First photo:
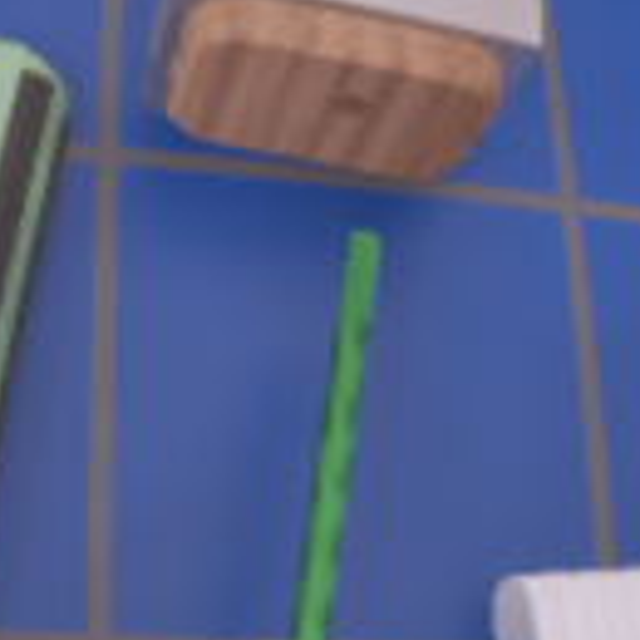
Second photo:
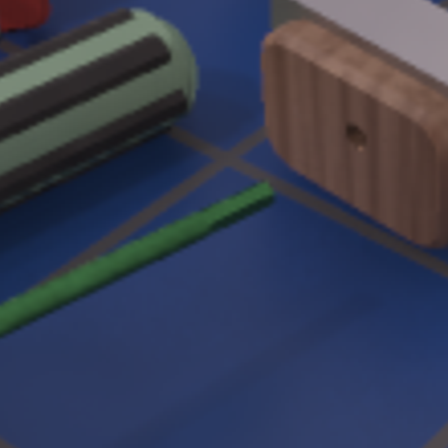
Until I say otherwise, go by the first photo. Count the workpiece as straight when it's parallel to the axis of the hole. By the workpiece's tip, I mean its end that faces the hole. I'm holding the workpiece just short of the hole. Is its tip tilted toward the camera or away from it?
Away from the camera.
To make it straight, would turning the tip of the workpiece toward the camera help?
Yes
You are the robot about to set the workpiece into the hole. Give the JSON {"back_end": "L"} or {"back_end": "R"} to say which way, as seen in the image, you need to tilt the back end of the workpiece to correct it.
{"back_end": "R"}
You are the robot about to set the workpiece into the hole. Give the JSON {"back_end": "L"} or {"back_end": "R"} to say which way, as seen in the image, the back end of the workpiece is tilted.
{"back_end": "L"}
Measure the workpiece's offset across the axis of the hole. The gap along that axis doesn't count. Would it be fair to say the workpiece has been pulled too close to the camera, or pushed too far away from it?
pulled
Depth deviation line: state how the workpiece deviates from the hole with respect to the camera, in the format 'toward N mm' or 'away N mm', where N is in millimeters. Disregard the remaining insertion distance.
toward 1.3 mm
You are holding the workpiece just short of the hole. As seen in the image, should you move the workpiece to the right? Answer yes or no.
No
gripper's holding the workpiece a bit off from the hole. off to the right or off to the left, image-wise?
to the right
